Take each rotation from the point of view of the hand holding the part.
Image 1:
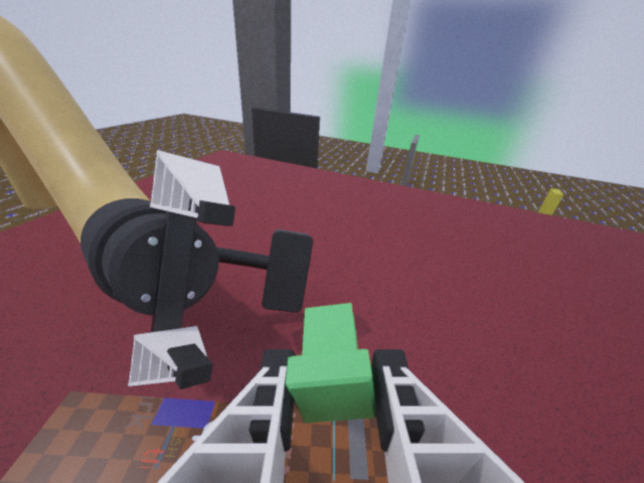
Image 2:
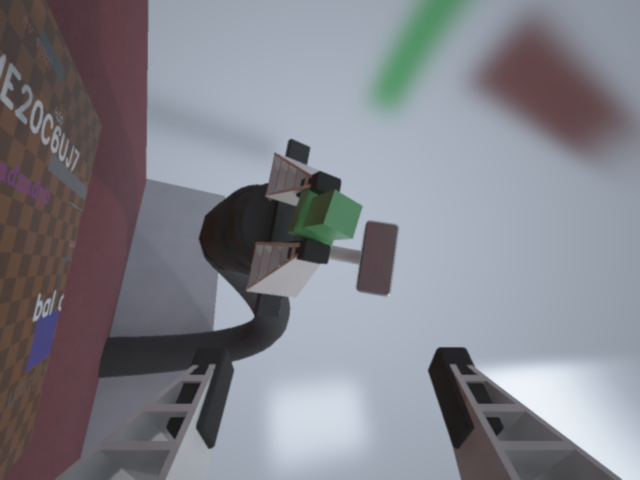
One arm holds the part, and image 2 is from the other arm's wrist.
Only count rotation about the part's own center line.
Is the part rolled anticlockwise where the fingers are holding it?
Yes
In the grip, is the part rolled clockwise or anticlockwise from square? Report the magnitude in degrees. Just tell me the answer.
Anticlockwise, 10 deg
